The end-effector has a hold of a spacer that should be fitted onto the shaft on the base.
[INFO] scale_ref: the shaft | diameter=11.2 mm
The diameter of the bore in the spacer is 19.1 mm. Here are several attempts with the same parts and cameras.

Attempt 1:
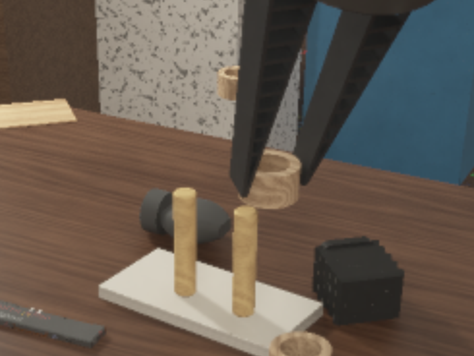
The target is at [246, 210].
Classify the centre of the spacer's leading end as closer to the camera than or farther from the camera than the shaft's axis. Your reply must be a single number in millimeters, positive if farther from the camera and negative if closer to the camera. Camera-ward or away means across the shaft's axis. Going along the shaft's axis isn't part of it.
5.0
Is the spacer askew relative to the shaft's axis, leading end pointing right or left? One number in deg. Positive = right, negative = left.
0
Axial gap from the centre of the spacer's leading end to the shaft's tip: 5.6 mm

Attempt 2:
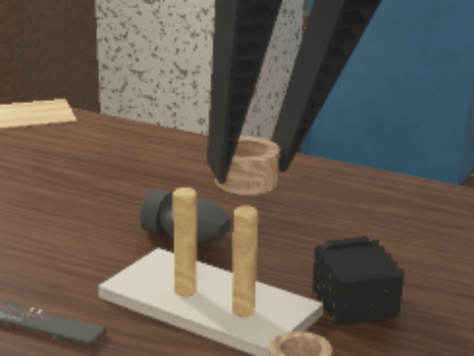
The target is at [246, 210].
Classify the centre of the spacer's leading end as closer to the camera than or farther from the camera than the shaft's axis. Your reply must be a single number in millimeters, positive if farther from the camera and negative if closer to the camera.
0.0
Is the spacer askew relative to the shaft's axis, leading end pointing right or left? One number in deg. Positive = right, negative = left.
0
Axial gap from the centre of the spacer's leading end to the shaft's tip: 14.2 mm

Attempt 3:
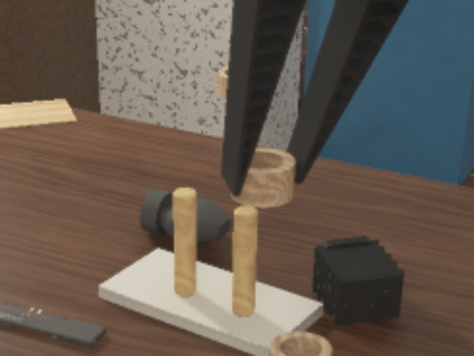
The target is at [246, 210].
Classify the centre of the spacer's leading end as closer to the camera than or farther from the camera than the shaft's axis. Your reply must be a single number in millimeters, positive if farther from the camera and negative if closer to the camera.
-14.1
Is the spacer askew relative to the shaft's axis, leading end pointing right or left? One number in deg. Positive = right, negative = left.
0
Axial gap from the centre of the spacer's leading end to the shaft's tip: 14.8 mm

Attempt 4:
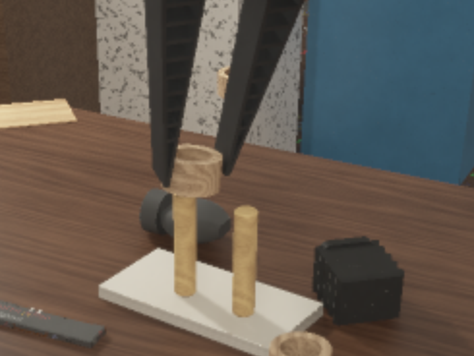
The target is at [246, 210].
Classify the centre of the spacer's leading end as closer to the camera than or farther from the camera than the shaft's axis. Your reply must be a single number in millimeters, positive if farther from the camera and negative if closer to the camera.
20.4
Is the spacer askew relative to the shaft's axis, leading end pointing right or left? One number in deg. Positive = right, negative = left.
-4
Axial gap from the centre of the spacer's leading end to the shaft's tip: 1.9 mm

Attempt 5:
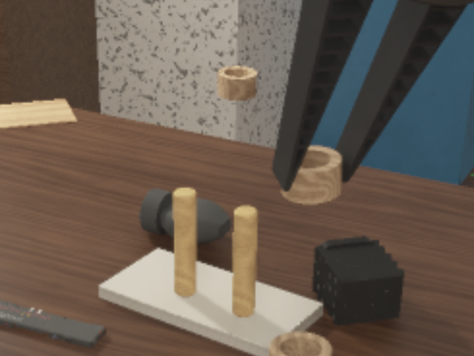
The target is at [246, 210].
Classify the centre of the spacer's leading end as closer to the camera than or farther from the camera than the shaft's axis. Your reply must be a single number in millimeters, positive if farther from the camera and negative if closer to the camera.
16.0
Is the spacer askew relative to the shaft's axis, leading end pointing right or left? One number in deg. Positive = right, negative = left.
4
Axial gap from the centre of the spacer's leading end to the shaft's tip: 4.0 mm

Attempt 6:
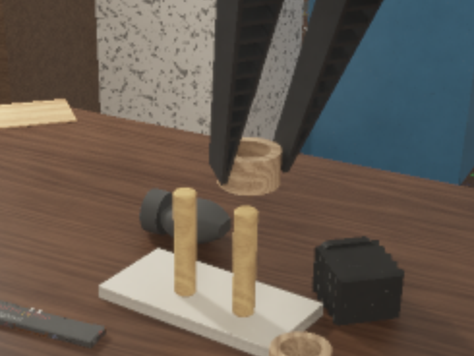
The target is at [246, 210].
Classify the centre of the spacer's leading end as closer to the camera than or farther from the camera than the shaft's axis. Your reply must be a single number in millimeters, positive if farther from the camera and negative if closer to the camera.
-3.0
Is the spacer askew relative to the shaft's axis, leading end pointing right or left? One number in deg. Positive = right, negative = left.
0
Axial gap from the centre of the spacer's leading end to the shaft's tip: 15.2 mm

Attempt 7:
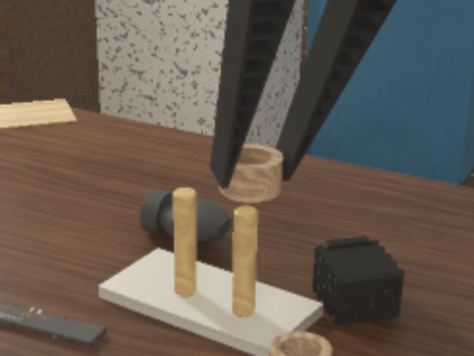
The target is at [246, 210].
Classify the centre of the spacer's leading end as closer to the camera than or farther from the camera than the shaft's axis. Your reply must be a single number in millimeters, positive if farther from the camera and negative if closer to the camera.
-2.8
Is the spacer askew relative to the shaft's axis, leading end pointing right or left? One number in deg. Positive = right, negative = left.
0
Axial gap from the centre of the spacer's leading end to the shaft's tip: 11.8 mm
